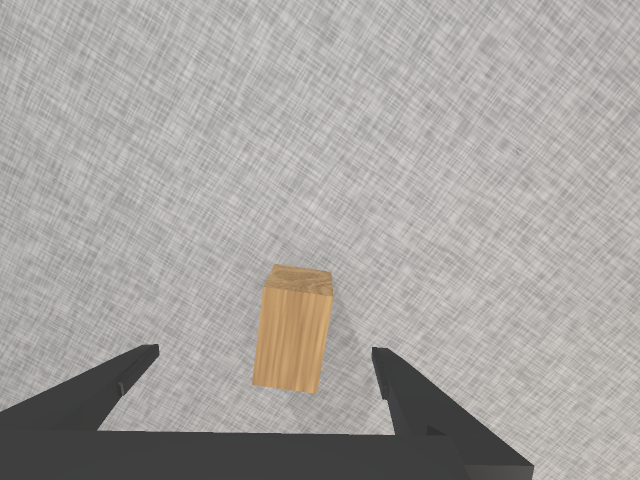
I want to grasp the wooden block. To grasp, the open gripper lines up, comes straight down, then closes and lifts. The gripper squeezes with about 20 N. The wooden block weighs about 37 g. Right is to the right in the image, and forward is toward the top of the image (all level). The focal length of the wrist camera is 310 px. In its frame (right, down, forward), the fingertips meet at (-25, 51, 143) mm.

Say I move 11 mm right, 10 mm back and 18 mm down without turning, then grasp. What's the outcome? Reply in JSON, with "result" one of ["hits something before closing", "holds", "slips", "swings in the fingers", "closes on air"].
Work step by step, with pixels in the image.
Open fingertips: (200, 347) and (386, 350)
Their height above the table: 24 mm
Way in: clear.
The fingers overlap it by 12 mm from their tips.
Width at the pads: 33 mm
Once gripped, the pads press on it about 5° from head-on.
Weight: about 37 g
Center of mass: (294, 324), 11 mm horizontally from the middle of where it's gripped
The pads can hold that.
Answer: {"result": "holds"}

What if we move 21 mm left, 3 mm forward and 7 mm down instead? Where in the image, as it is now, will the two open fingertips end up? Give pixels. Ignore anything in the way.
(122, 336) and (325, 338)

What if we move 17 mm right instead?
(195, 349) and (407, 352)

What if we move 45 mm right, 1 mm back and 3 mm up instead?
(255, 355) and (472, 358)

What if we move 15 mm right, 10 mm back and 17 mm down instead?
(206, 347) and (393, 349)

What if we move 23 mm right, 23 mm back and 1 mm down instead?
(214, 390) and (417, 392)

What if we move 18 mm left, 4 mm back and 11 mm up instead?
(106, 370) and (333, 373)
